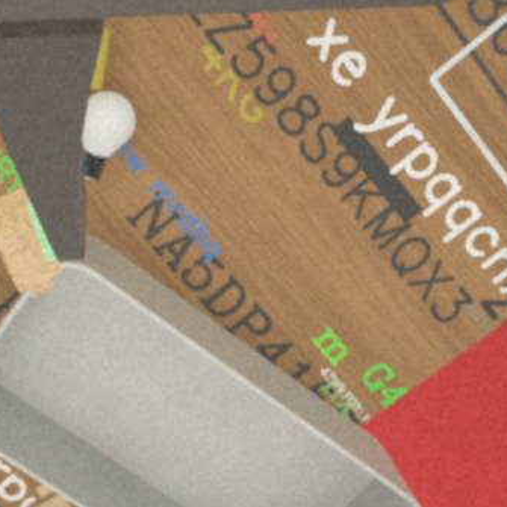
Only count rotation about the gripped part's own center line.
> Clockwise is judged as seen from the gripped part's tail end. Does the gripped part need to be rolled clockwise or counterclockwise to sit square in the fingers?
clockwise

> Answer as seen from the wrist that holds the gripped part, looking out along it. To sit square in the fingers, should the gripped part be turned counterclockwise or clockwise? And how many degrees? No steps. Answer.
clockwise, 28 deg
